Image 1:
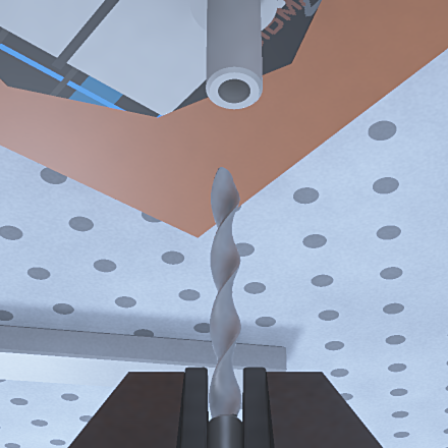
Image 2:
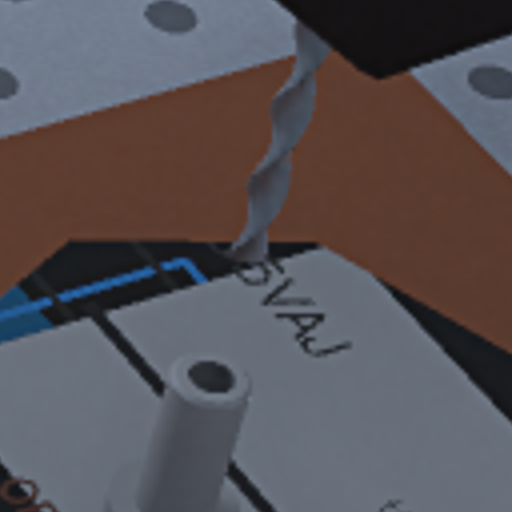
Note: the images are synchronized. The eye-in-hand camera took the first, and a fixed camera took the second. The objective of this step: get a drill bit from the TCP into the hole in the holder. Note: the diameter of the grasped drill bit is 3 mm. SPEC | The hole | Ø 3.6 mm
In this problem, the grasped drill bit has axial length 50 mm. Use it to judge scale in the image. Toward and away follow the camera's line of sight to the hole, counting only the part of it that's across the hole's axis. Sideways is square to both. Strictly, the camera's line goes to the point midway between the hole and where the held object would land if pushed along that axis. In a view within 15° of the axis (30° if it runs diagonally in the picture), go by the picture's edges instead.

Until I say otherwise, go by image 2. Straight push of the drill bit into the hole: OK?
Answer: No. Move the drill bit 1 mm to the near side. Then slide it straight in.
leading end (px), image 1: [225, 176]
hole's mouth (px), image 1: [234, 91]
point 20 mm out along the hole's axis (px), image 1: [235, 241]
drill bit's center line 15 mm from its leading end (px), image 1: [225, 299]
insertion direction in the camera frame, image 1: [0.00, -0.89, 0.45]
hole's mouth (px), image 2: [212, 377]
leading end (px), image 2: [246, 256]
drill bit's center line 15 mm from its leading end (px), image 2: [292, 104]
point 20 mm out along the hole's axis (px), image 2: [271, 180]
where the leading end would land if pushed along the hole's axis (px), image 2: [212, 368]
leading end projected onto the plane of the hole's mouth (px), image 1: [225, 93]
